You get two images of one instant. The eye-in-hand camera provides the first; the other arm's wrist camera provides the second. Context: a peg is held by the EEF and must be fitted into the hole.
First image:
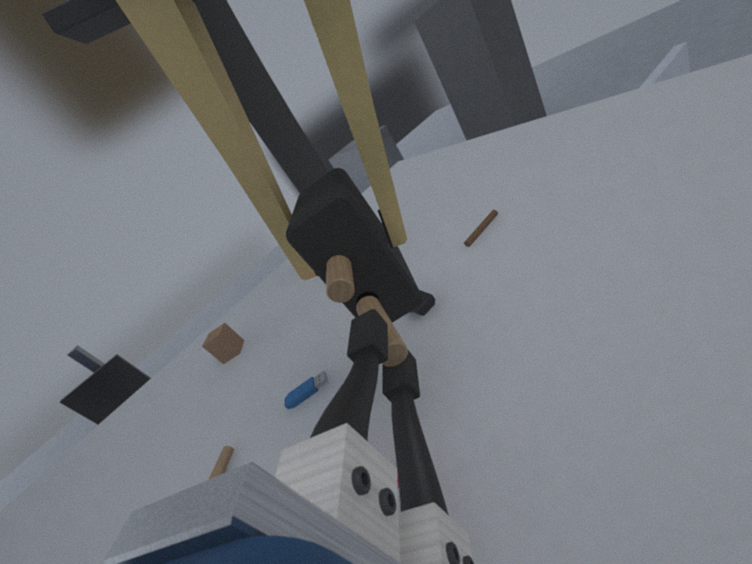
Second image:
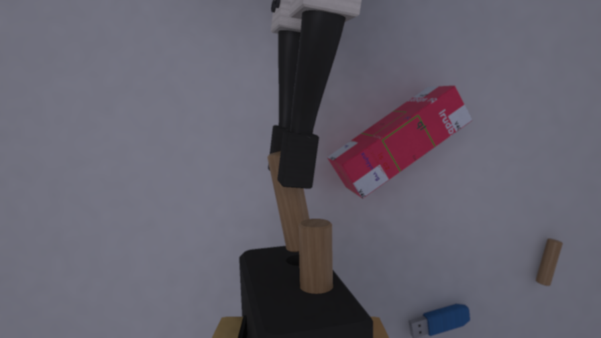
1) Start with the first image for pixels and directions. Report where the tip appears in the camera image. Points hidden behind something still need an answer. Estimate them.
(367, 306)
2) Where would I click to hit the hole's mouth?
(367, 301)
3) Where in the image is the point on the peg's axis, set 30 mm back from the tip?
(390, 348)
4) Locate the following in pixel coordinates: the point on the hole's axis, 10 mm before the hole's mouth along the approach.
(370, 314)
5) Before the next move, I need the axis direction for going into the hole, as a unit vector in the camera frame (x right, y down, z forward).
[-0.12, -0.47, 0.87]
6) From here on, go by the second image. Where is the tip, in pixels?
(300, 246)
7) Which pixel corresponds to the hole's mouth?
(300, 260)
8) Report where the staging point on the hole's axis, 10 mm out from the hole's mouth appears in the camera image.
(299, 232)
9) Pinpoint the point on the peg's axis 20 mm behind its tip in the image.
(289, 191)
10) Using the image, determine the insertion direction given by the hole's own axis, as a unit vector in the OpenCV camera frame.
[0.02, 0.99, 0.16]
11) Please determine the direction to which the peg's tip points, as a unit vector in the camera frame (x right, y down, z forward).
[0.19, 0.97, 0.16]
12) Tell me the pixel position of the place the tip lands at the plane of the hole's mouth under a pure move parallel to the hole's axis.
(300, 261)
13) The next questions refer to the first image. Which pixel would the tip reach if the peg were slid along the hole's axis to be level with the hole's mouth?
(366, 299)
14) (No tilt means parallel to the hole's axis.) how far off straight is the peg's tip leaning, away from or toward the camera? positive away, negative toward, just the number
+2°
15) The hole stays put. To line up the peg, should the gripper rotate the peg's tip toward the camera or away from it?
Rotate the tip 2° toward the camera.
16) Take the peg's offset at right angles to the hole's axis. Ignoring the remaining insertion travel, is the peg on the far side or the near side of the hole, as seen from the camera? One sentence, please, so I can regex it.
It is on the near side.
